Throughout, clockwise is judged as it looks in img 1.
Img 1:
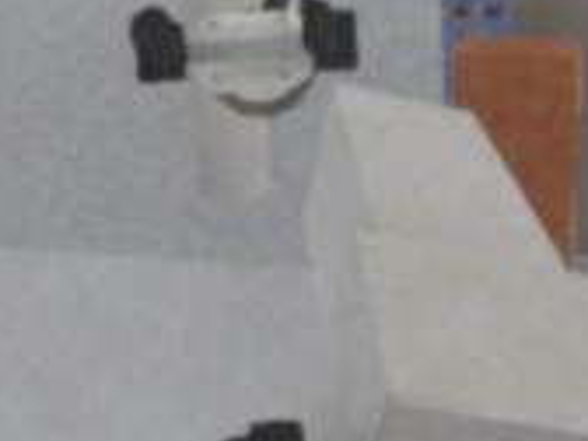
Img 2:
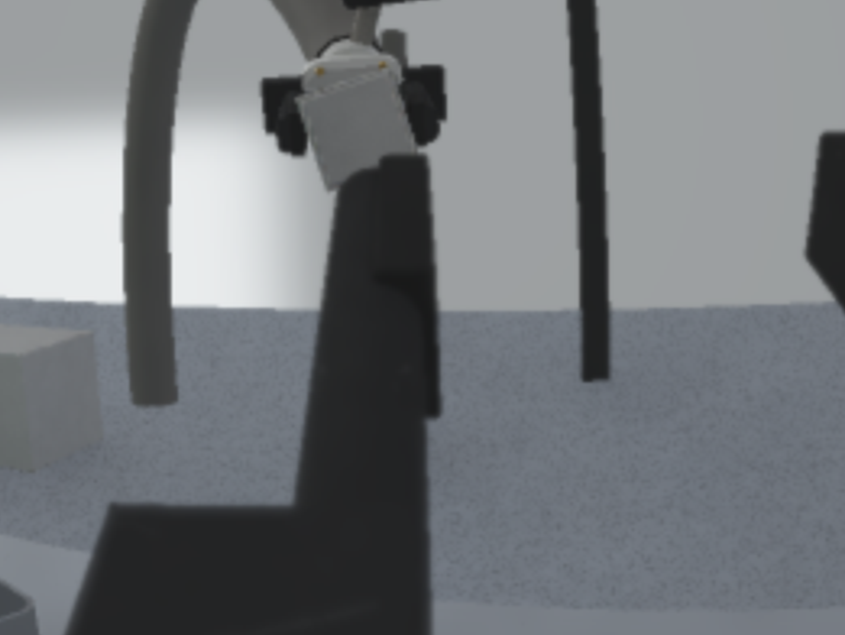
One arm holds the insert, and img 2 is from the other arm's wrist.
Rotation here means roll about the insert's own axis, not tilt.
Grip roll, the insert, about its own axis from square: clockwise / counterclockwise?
Clockwise
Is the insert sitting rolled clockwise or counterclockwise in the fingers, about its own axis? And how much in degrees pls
13.9° clockwise
